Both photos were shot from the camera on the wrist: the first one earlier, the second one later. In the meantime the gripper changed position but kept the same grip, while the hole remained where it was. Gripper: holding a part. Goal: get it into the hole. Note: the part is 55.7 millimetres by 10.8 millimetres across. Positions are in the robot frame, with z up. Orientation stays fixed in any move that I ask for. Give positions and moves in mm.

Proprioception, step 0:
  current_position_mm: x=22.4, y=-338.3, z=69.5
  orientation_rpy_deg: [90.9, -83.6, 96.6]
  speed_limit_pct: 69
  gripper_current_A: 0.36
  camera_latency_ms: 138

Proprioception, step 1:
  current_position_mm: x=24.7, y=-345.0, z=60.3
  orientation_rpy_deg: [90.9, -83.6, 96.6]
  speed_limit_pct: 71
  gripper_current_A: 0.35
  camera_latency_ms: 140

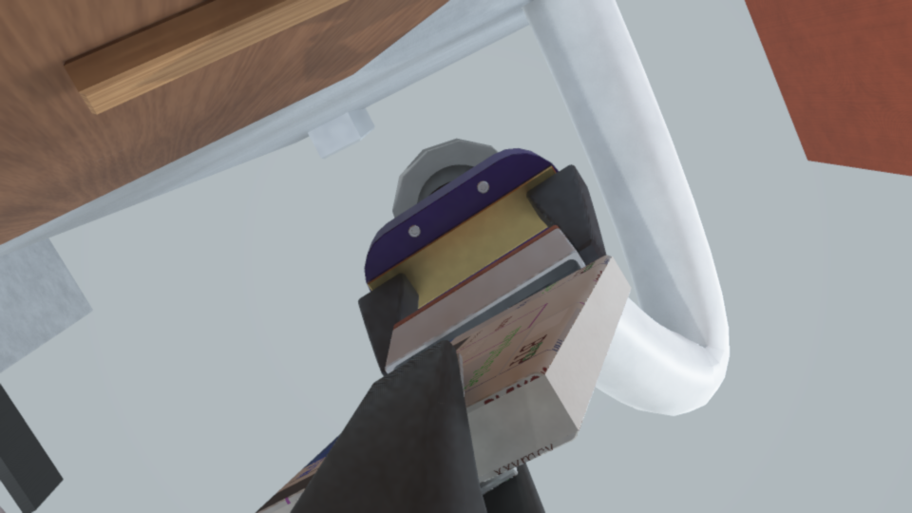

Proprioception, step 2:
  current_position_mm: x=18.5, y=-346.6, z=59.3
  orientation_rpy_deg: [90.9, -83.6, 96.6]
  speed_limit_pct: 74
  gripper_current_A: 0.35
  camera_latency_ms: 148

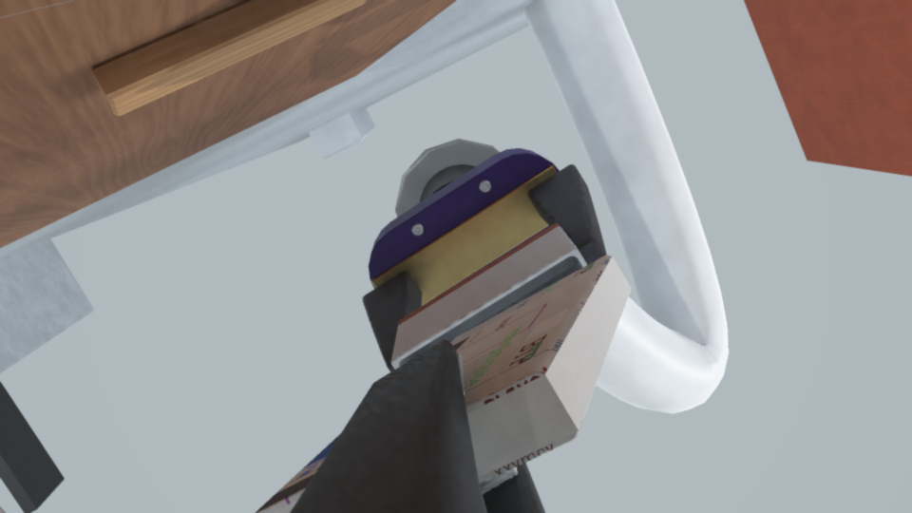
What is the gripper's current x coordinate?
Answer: 18.5
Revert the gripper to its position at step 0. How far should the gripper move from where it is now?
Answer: x=3.9, y=8.3, z=10.2
